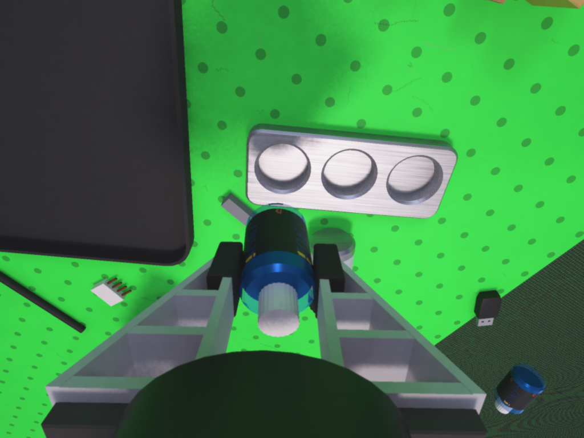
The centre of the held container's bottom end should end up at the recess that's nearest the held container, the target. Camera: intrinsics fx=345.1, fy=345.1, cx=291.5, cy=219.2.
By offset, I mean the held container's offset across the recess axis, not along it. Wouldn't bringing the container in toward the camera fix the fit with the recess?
Yes
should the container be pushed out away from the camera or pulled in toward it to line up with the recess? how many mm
pulled in toward the camera, 1.5 mm
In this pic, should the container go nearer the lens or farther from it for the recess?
Nearer
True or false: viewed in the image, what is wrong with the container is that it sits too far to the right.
False
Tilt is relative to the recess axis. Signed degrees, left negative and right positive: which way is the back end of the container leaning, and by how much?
+3°
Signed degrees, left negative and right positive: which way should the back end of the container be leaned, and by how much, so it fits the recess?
-3°
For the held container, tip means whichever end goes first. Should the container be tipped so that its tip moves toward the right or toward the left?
Its tip should move toward the right.
